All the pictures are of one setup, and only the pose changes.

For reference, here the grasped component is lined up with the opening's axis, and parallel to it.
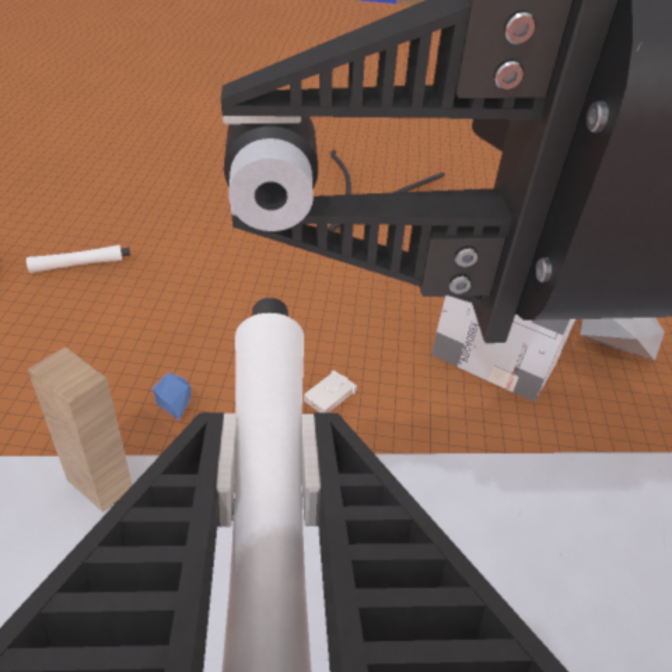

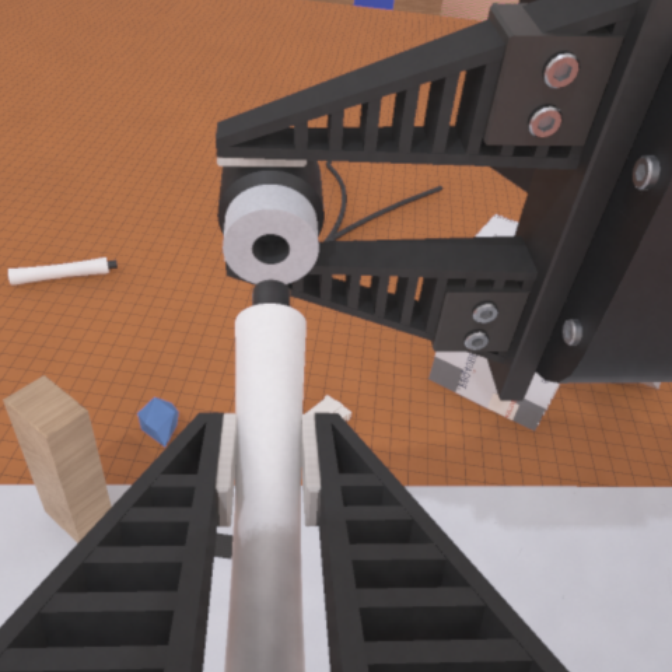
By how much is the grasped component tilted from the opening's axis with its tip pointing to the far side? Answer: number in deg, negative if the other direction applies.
-12
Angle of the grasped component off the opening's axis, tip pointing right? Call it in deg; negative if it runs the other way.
0
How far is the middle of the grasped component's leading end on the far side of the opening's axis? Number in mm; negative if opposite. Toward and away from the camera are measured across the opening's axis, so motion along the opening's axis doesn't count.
-2.7
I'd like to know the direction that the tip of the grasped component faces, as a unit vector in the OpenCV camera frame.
[-0.02, -0.85, 0.53]

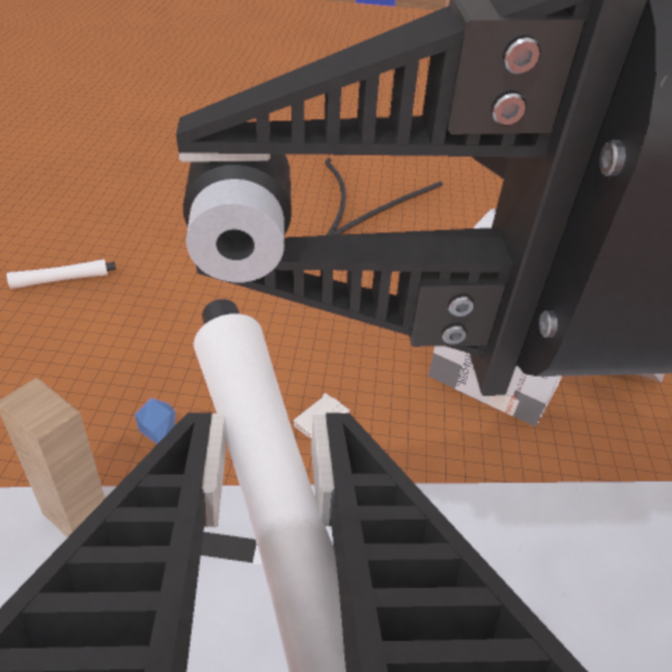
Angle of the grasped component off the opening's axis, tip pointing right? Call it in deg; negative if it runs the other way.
-16
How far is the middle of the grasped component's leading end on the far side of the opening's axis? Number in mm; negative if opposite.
+2.9
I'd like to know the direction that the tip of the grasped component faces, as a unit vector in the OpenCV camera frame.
[-0.30, -0.71, 0.64]

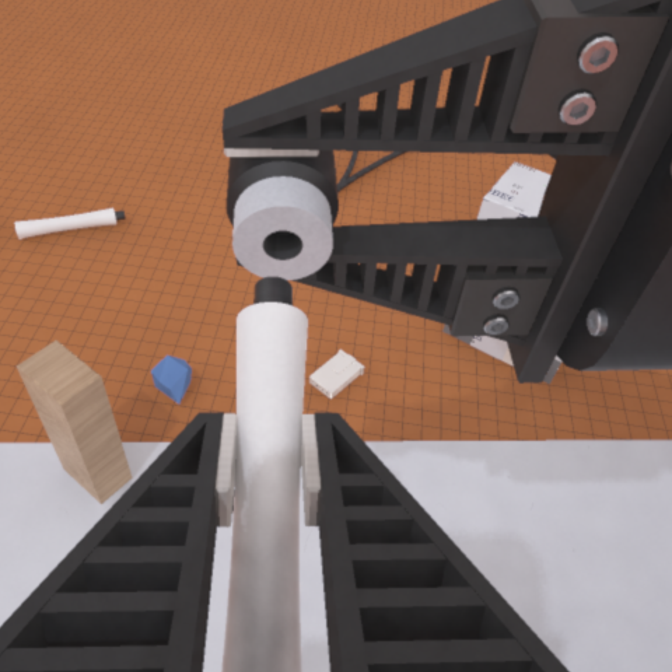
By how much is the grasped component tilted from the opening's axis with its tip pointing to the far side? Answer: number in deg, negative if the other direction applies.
-9
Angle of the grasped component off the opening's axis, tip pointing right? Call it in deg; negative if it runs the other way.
+1
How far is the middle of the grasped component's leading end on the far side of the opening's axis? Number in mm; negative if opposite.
-1.2
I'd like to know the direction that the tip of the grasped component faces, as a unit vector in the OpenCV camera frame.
[0.00, -0.87, 0.49]

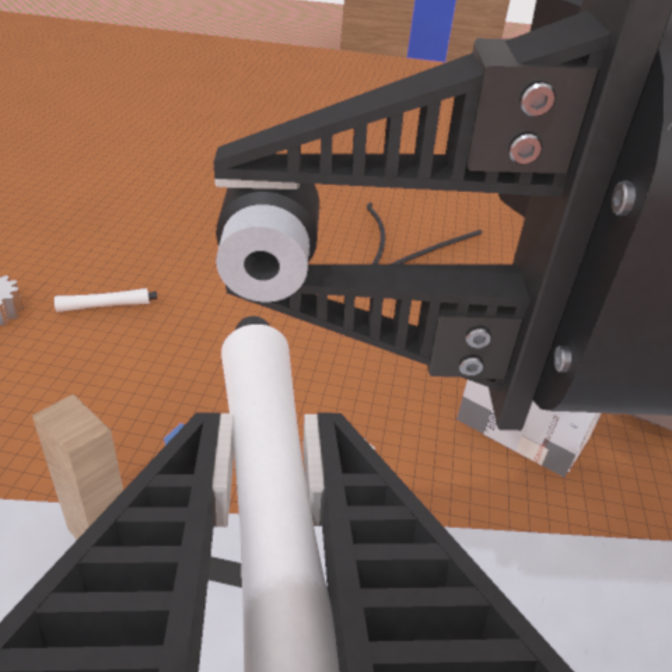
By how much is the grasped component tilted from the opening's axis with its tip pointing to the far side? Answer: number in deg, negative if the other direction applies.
+8
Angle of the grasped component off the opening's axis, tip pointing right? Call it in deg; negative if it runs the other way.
-9
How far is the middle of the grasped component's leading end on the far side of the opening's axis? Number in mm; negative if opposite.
+1.6
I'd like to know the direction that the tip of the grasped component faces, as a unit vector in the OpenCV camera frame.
[-0.14, -0.59, 0.80]
